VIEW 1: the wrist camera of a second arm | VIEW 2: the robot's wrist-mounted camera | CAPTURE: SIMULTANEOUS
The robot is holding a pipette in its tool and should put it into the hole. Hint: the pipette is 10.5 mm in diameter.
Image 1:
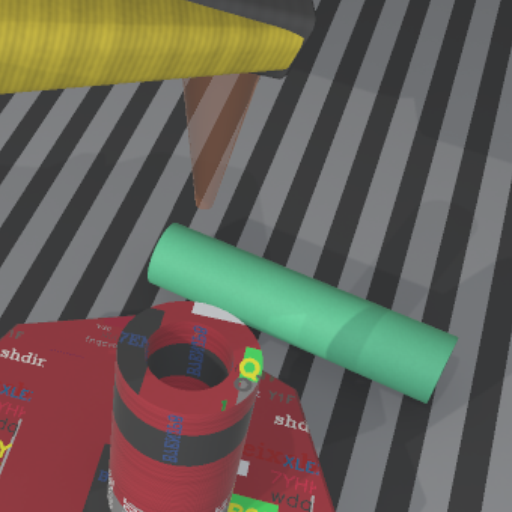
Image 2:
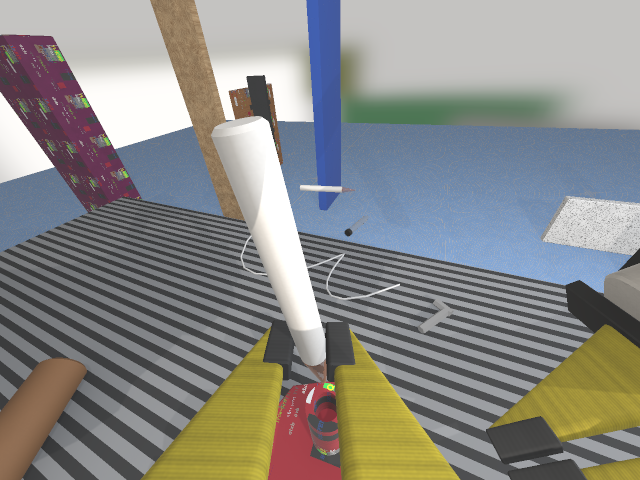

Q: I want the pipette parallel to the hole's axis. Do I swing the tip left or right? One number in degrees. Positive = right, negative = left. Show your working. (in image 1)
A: Tip at [204, 204]
10 mm back along its center line: [212, 137]
If it were straight, that would be at [212, 142]
The difference has a component of 1.3 px left
At about 8.53 px/mm, that's 1.3 / 8.53 = 0.2 mm
Its tail end leans asin(0.2 / 10) = 1° that way, so its tip points right
Answer: -1
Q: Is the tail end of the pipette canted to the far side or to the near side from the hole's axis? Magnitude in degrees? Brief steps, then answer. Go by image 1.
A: If it were straight, the pipette would be seen about 47° from end-on
It's seen about 53° from end-on
Its tail end leans 53 - 47 = 6° to the far side, so its tip points to the near side
Answer: far side, 6°
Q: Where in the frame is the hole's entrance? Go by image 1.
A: [188, 355]
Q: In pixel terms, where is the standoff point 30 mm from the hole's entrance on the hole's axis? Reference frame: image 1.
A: [210, 209]
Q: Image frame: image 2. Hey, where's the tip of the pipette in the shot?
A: [323, 381]
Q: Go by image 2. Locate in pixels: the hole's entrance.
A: [326, 406]
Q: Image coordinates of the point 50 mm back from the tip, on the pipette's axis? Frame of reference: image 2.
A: [299, 308]
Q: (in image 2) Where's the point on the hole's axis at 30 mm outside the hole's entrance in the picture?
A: [323, 379]
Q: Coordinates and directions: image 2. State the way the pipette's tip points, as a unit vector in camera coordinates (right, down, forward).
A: [0.16, 0.80, 0.58]
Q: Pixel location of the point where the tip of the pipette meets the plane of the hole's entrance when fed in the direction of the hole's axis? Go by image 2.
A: [326, 408]
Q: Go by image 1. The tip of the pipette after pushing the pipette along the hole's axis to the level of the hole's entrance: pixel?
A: [182, 355]
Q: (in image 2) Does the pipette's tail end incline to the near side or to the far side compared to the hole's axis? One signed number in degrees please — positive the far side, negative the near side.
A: +1
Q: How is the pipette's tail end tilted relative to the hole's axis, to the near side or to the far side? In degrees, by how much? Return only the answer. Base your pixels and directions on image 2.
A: far side, 1°
